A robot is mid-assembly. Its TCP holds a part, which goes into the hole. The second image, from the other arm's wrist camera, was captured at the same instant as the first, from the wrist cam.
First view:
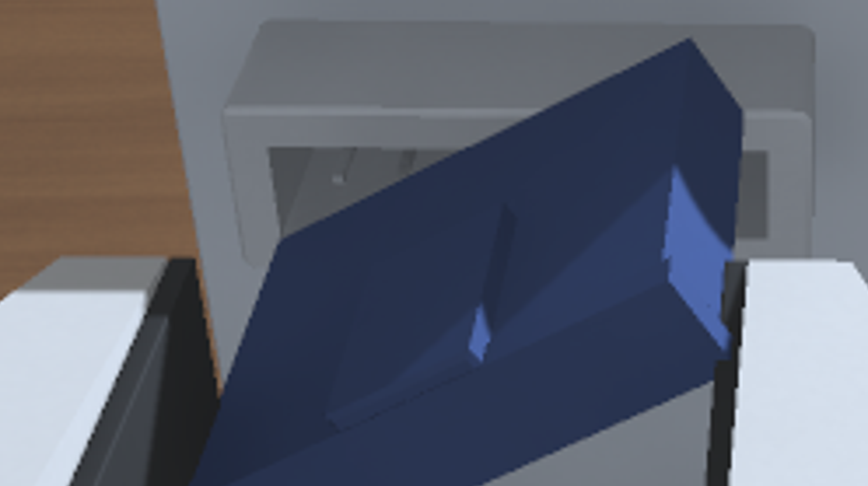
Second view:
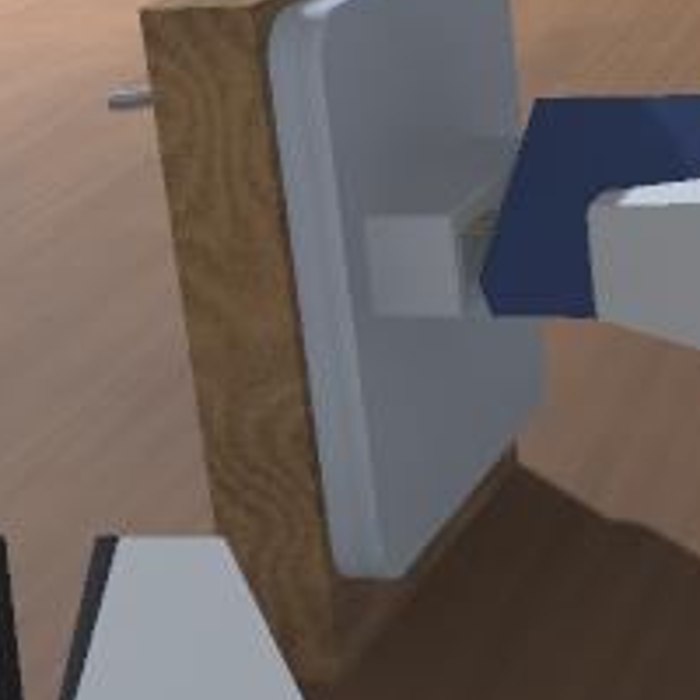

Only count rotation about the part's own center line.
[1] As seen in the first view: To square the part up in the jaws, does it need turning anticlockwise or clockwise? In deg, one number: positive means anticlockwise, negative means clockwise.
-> -30.3
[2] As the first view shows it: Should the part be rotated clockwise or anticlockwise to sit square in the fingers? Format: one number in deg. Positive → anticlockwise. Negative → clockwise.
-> -30.3
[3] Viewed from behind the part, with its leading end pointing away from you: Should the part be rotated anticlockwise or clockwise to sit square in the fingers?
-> Clockwise
